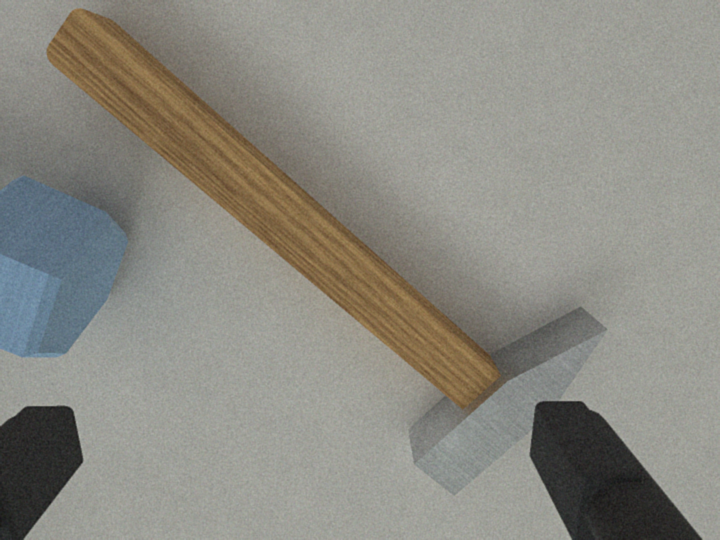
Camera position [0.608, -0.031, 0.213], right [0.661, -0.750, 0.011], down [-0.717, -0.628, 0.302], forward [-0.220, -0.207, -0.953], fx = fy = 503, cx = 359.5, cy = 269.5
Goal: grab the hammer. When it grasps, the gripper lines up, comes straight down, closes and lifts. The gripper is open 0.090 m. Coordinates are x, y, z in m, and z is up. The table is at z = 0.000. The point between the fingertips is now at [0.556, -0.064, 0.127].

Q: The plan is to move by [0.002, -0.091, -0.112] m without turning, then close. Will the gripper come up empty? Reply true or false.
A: false

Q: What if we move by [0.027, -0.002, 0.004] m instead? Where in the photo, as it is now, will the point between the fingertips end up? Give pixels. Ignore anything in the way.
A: [407, 355]

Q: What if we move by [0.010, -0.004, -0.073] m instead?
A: [354, 287]
